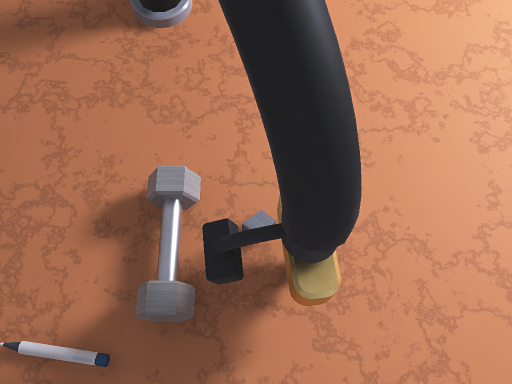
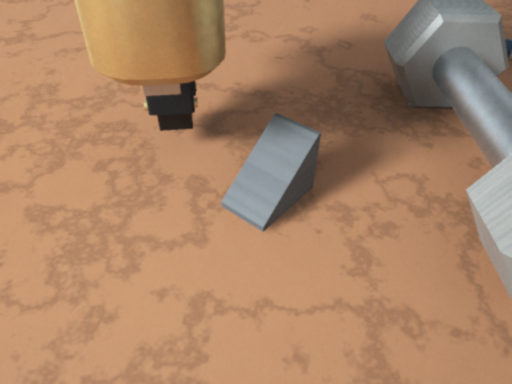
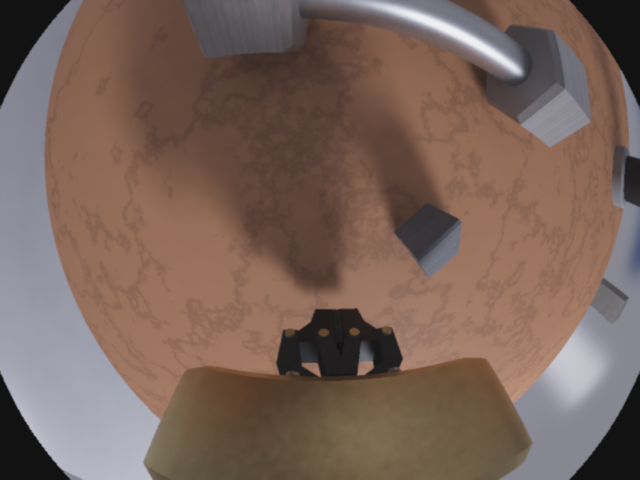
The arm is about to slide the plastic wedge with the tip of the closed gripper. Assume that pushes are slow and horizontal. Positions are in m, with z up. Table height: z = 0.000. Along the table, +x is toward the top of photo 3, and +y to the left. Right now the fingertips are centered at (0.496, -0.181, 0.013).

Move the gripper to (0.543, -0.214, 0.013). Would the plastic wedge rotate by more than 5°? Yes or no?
Yes
